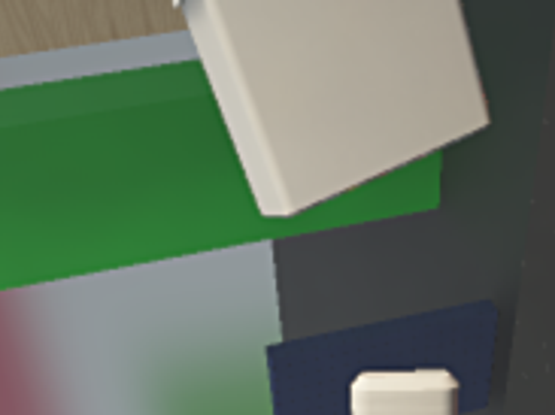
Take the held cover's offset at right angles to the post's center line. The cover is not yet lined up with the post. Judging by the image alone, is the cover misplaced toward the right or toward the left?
Toward the left
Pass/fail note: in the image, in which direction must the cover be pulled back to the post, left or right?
Right
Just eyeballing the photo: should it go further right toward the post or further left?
It should go further right.
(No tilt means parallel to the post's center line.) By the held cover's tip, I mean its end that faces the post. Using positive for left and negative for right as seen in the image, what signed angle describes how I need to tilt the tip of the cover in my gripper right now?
19°
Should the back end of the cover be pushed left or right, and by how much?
Right, 19°
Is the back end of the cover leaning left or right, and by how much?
Left, 19°
